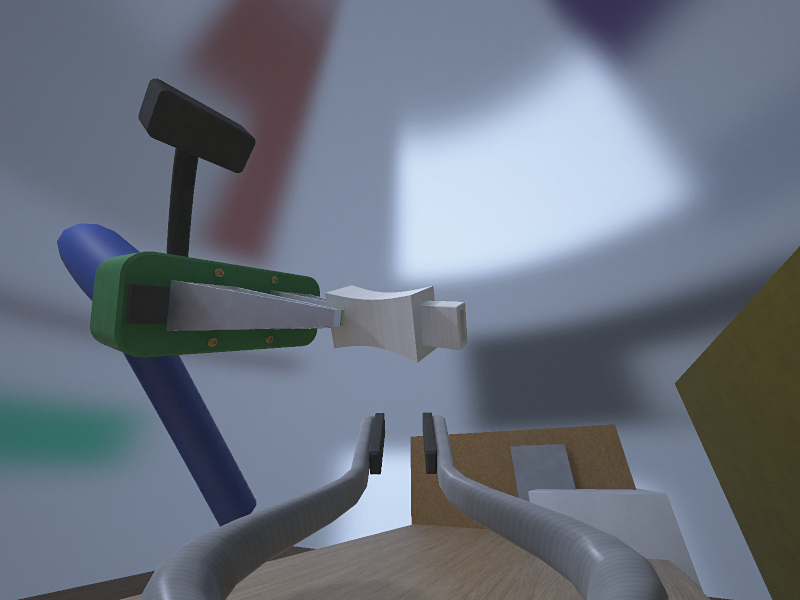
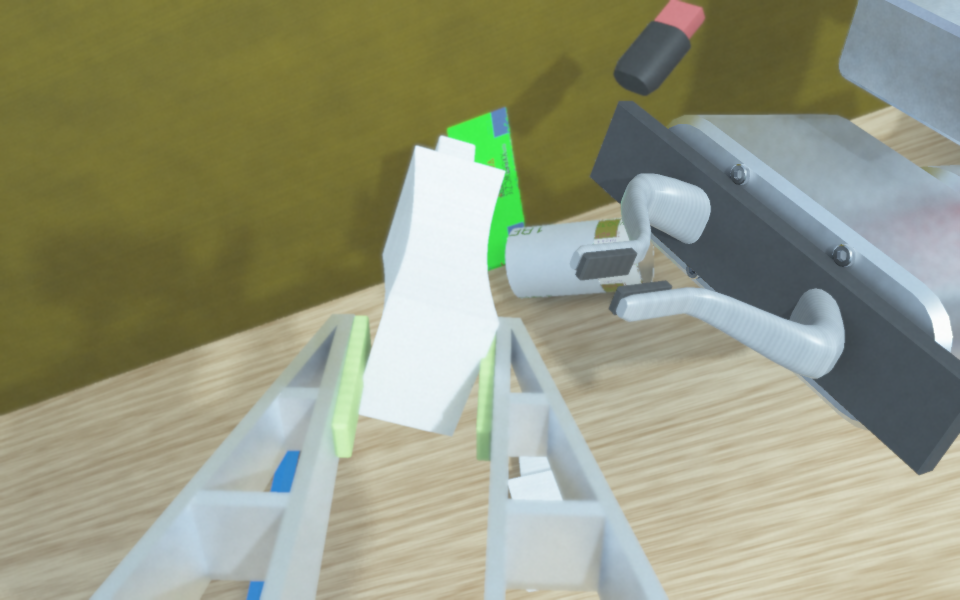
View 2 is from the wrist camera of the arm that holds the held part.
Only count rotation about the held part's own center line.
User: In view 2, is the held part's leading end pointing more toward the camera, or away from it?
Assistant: away

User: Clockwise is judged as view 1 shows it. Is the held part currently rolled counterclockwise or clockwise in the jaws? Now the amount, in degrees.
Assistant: counterclockwise, 17°

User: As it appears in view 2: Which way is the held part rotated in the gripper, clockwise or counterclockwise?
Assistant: clockwise

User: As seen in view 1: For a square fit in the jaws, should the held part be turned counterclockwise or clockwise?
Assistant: clockwise
